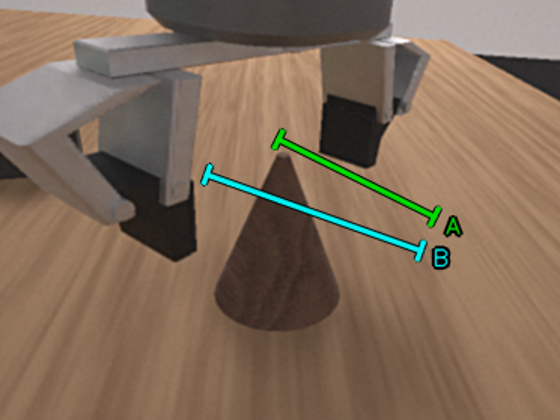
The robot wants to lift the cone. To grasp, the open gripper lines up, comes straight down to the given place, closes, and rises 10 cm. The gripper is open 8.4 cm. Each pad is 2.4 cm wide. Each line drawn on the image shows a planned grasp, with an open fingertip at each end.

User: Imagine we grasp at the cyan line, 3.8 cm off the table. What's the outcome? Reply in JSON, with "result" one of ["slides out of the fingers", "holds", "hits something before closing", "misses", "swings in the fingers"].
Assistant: {"result": "holds"}
